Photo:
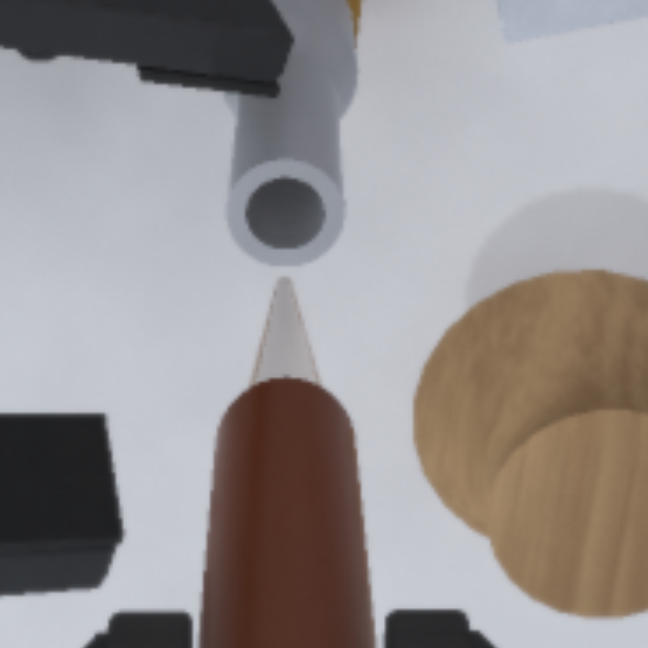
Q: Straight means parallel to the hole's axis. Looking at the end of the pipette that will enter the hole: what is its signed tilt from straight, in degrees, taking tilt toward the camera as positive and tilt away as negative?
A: -9°
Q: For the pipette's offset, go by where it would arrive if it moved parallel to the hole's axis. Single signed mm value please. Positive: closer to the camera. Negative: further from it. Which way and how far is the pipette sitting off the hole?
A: -5.1
